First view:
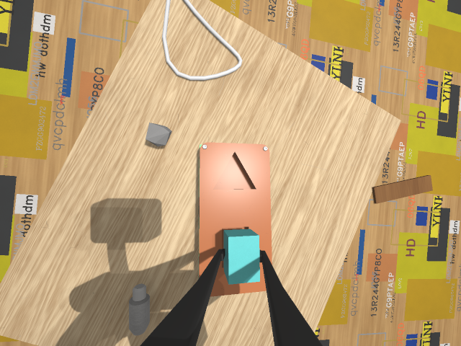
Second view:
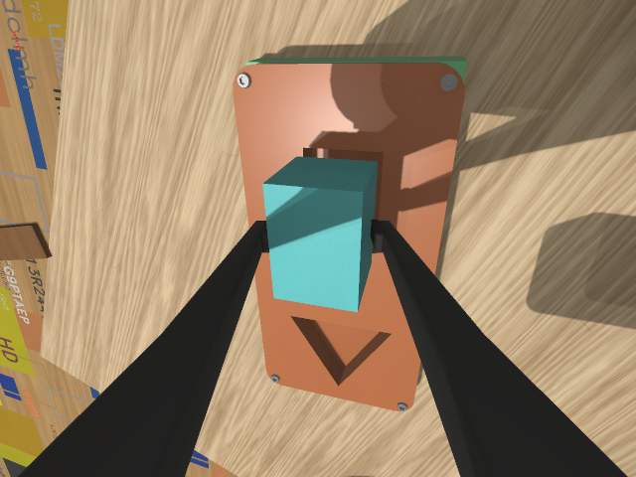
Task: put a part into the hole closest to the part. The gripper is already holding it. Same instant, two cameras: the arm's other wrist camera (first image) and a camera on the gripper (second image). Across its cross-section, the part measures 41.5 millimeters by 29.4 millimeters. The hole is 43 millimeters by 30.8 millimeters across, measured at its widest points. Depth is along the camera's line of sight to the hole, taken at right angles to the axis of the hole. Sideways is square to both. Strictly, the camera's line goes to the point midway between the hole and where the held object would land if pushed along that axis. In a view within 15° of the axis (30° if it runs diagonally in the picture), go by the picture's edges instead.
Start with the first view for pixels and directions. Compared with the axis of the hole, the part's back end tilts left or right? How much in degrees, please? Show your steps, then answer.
Leading end at [237, 249]
30 mm back along its center line: [244, 259]
If it were straight, that would be at [244, 259]
The difference has a component of 0.1 px right
At about 1.06 px/mm, that's 0.1 / 1.06 = 0.1 mm
Its back end leans asin(0.1 / 30) = 0° that way
So: 0°

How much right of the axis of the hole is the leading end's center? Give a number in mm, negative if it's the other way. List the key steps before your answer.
Leading end at [237, 249], hole at [235, 246]
Gap along the axis ≈ 9.6 mm
Pushed straight in, it lands at [235, 246]
Its miss has a component of 0.0 px left
Scale that way ≈ 0.88 px/mm
Offset = 0.0 / 0.88 = 0.0 mm
So: 0.0

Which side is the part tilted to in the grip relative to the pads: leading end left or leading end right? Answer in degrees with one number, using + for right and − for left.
-15

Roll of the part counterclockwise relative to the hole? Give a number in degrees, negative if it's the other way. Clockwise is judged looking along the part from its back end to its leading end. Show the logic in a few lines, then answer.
Across its leading end, its midline runs from [223, 250] to [250, 248]
Matched to the hole, that would run from [223, 250] to [250, 248]
So it's rolled about 0°
So: 0

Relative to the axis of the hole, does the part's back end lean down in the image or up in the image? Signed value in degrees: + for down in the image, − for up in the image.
0

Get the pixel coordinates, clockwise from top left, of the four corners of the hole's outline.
[221, 227], [248, 226], [249, 265], [221, 267]

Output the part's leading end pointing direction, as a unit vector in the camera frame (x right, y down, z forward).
[-0.18, 0.08, 0.98]

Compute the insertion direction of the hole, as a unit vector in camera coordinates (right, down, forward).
[-0.17, 0.08, 0.98]

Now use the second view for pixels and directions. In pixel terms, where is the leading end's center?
[335, 212]

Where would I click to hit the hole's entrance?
[341, 203]

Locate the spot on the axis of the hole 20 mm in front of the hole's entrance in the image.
[329, 224]

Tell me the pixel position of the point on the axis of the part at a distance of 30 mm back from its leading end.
[312, 251]

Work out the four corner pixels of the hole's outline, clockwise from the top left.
[302, 147], [383, 152], [376, 253], [306, 245]

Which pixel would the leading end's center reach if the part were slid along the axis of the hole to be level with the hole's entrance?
[341, 203]

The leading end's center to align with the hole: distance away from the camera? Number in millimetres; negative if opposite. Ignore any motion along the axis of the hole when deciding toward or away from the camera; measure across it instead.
-0.1
